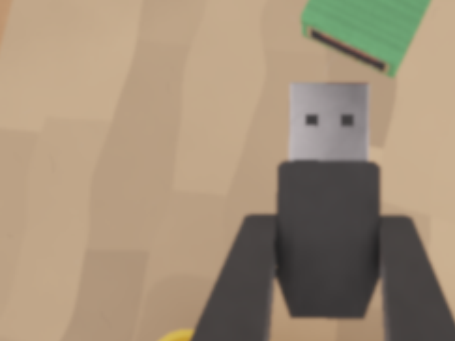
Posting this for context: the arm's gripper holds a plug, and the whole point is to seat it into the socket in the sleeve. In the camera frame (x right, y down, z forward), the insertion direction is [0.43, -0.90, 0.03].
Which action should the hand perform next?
Tilt the plug's tail end 25° to the left, pivoting on its tip. Shift the plug 2.6 mm toward the viewer. Then slide it straight in.
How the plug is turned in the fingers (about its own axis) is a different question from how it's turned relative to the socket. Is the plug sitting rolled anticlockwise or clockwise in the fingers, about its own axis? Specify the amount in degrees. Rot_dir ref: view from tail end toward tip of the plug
0°
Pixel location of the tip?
[329, 85]
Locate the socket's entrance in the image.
[347, 50]
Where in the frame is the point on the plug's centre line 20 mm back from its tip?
[328, 216]
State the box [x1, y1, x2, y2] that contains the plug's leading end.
[289, 81, 369, 89]
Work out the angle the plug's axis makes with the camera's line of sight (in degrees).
77
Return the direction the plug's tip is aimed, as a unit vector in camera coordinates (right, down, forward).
[0.01, -1.00, 0.02]
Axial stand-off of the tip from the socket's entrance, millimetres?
5.4 mm
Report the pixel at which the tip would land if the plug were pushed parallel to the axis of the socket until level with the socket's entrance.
[345, 53]
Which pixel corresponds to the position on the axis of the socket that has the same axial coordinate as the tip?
[332, 82]
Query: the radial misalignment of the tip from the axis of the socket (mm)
2.6
